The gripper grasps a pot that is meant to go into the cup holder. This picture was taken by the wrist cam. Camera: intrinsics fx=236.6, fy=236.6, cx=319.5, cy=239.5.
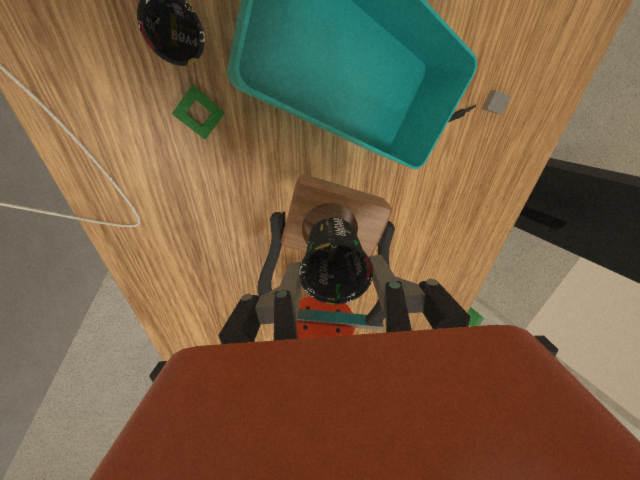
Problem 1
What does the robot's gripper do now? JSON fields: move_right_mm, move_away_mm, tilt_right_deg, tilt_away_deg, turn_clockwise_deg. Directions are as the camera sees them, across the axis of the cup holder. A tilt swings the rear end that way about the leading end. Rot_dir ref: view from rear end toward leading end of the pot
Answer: {"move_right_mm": -1.4, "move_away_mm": -2.1, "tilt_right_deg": 0, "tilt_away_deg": 0, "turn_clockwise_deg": 0}
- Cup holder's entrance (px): (329,230)
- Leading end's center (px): (332,240)
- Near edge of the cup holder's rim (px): (327,203)
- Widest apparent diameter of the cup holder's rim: 56 px
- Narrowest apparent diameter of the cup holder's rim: 51 px
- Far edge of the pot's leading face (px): (334,261)
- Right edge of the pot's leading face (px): (357,238)
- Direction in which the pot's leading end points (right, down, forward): [0.01, -0.43, 0.90]
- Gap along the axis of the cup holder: 12.4 mm
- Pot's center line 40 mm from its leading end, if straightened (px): (336,274)
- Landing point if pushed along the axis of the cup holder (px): (332,232)
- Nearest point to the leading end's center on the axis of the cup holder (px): (330,237)
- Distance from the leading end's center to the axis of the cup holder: 2.5 mm
